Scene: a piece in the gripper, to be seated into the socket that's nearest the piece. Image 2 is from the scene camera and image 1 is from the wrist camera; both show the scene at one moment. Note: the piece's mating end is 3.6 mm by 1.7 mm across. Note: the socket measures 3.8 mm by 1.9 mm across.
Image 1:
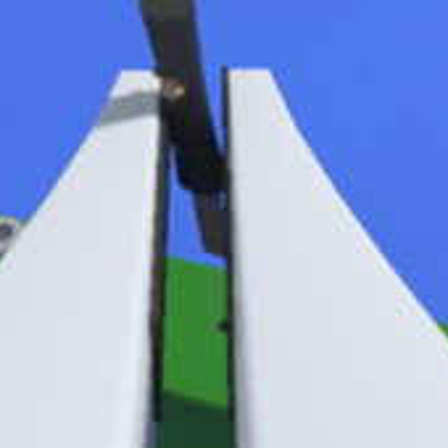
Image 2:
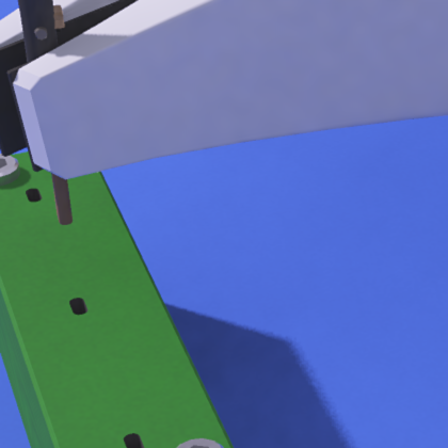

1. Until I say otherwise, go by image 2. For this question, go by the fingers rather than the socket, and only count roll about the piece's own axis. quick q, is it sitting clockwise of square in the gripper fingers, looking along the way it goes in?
yes
